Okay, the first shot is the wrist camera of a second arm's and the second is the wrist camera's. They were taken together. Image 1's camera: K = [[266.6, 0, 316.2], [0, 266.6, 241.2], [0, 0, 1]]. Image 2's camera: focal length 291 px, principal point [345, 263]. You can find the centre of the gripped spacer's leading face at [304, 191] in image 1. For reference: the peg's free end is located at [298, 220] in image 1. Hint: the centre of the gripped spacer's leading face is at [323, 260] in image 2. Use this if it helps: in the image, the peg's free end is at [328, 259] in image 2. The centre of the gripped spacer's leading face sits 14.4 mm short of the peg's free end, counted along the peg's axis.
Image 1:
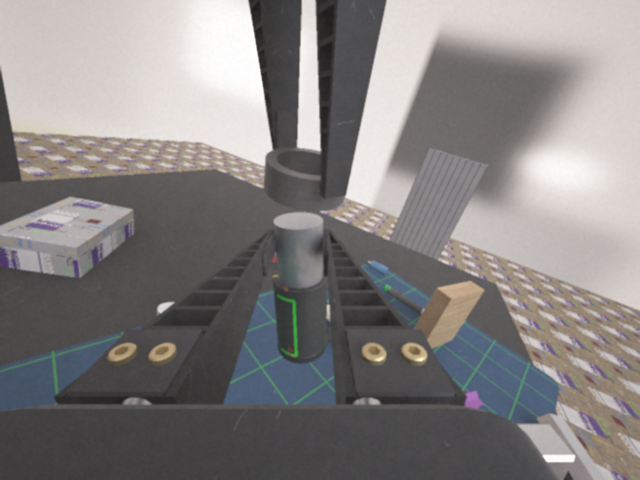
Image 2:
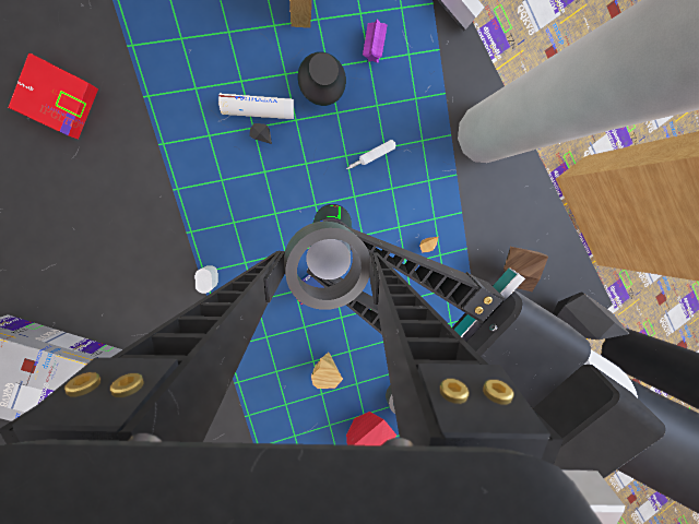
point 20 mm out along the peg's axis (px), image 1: [297, 182]
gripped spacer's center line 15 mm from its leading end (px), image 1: [308, 163]
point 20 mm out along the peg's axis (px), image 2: [327, 273]
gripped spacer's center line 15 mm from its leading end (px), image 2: [329, 270]
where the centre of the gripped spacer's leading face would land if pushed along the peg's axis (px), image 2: [325, 251]
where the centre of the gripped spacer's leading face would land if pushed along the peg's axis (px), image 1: [305, 217]
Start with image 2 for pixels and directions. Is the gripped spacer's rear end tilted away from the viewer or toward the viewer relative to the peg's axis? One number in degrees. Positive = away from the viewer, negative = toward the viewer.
-4
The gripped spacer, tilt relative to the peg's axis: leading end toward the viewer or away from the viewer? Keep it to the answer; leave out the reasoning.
away
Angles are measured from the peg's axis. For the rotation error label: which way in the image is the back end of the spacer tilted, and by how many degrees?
Right, 14°
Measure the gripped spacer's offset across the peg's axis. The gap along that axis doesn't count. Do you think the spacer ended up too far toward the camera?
Yes
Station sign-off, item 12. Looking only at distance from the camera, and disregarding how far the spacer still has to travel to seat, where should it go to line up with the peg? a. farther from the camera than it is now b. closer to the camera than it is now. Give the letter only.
a
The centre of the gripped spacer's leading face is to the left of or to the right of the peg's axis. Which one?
left
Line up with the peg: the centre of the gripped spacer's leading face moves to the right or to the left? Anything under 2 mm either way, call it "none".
right
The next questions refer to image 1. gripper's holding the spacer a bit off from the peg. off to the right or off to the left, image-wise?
to the right
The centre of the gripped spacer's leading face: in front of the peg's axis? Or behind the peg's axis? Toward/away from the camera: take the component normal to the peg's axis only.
behind
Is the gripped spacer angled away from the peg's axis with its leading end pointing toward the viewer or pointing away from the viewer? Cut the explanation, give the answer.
away
